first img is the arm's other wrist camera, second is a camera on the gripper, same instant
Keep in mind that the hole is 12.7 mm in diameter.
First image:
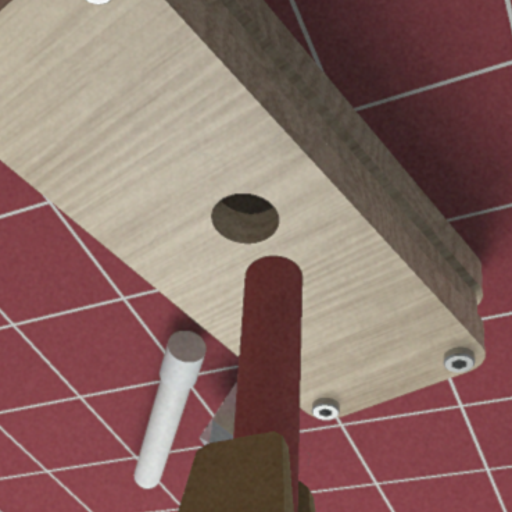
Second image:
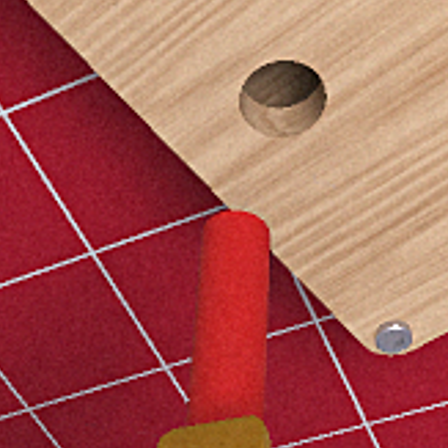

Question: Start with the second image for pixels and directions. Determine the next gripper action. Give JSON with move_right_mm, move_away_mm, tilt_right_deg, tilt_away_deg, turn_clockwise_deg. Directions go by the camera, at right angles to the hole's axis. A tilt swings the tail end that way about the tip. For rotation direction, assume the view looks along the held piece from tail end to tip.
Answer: {"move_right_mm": 7.2, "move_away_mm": -7.7, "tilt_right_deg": 3, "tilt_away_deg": -5, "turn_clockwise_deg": 0}
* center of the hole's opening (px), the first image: (245,219)
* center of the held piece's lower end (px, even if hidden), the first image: (273,273)
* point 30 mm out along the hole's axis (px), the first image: (228,348)
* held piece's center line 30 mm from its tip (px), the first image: (267,414)
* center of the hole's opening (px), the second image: (282,100)
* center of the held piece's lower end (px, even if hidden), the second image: (236,231)
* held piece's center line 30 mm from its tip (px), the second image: (226,397)
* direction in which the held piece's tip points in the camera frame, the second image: [0.08, -0.81, 0.58]
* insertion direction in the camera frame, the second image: [0.04, -0.76, 0.65]
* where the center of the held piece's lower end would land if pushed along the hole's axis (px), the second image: (235,147)
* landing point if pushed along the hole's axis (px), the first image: (283,187)
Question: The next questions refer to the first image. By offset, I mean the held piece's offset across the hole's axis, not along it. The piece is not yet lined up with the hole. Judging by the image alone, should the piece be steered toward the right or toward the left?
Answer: Toward the left
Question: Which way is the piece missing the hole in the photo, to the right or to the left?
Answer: It's missing it to the right.
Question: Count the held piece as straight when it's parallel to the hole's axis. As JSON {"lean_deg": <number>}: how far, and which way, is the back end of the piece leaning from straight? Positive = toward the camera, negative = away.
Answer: {"lean_deg": 5}
